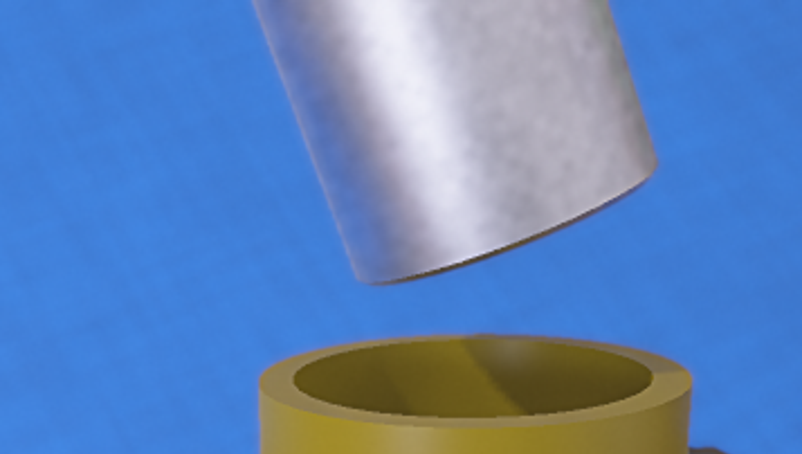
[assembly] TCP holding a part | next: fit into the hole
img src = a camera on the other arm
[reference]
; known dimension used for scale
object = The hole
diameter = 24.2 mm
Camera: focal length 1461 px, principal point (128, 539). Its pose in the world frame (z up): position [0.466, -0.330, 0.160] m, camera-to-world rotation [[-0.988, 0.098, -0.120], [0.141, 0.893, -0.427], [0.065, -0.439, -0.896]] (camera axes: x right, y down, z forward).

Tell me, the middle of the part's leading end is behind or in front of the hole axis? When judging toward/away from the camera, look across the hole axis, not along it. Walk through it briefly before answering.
Leading end at (504, 226), hole at (468, 374)
Gap along the axis ≈ 9.5 mm
Pushed straight in, it lands at (500, 363)
Its miss has a component of 11.2 px away from the viewer
Scale that way ≈ 3.13 px/mm
Offset = 11.2 / 3.13 = 3.6 mm
So: behind
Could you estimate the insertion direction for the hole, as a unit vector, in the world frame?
[0.00, 0.71, -0.70]
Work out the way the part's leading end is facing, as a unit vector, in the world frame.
[-0.33, 0.74, -0.59]
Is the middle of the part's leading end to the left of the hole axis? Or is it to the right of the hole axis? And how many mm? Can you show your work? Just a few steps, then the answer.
Leading end at (504, 226), hole at (468, 374)
Gap along the axis ≈ 9.5 mm
Pushed straight in, it lands at (500, 363)
Its miss has a component of 31.8 px to the right
Scale that way ≈ 14.7 px/mm
Offset = 31.8 / 14.7 = 2.2 mm
So: right, 2.2 mm
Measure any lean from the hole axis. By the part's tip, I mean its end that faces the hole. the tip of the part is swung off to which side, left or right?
right
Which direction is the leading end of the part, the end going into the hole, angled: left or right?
right
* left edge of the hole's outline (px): (294, 374)
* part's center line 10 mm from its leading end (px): (455, 86)
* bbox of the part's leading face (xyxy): [364, 168, 653, 286]
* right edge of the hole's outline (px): (652, 373)
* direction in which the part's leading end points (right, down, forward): [0.39, 0.89, 0.25]
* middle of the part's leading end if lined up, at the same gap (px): (471, 234)
